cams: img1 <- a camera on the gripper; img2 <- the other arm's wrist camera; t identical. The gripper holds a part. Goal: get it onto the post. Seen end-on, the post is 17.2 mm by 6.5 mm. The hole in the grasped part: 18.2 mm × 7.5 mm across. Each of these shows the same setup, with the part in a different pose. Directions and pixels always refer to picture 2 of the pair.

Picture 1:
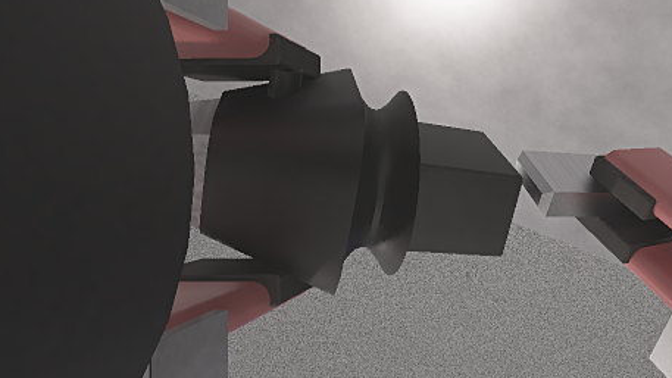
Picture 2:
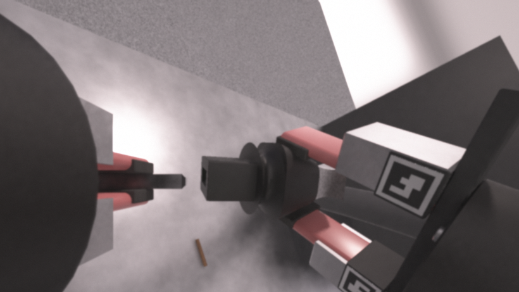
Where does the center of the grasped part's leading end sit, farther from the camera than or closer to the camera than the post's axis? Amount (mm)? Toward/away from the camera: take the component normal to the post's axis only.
0.3 mm farther
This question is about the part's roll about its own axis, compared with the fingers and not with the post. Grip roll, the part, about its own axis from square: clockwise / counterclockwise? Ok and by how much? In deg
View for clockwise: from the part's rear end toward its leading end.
22° clockwise
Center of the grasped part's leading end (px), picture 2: x=203, y=176
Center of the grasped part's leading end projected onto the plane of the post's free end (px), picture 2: x=186, y=176
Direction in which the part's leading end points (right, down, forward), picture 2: [-0.96, -0.03, -0.28]

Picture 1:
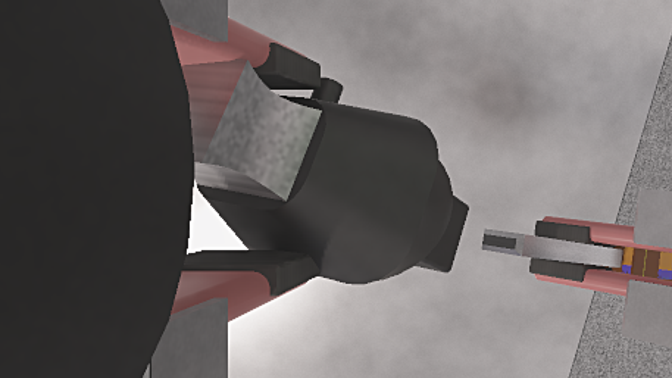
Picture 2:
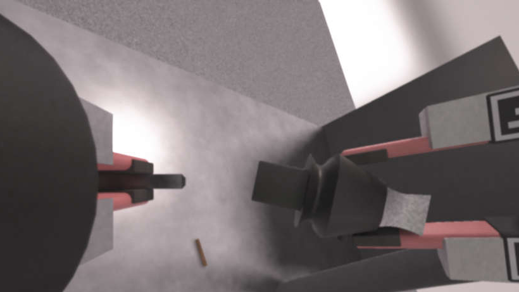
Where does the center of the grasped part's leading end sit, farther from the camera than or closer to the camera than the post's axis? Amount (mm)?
1.7 mm closer
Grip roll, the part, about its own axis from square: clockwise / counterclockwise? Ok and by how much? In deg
7° clockwise
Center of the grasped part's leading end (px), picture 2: x=258, y=181
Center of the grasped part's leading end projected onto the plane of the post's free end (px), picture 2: x=186, y=181
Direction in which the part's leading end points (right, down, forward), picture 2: [-0.97, -0.20, 0.14]

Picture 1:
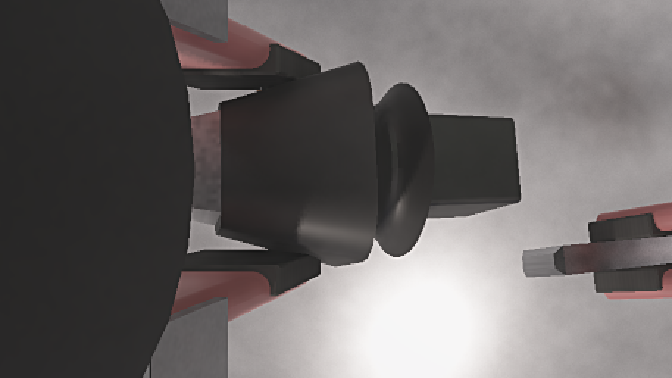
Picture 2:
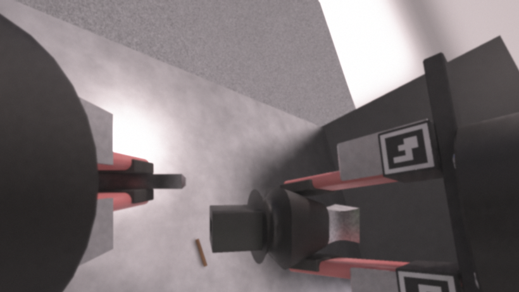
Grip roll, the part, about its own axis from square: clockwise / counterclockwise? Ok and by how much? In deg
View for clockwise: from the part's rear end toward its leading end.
10° counterclockwise
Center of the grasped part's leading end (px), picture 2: x=210, y=226
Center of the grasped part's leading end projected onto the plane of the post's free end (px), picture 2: x=186, y=227
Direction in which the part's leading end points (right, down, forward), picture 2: [-0.98, 0.00, -0.19]
